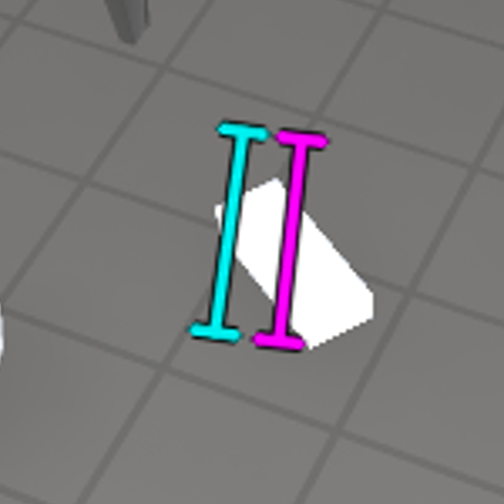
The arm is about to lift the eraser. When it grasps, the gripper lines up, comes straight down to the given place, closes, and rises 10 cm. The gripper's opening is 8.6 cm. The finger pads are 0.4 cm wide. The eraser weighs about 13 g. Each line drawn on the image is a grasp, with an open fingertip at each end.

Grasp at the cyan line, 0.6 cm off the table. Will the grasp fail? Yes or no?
Yes
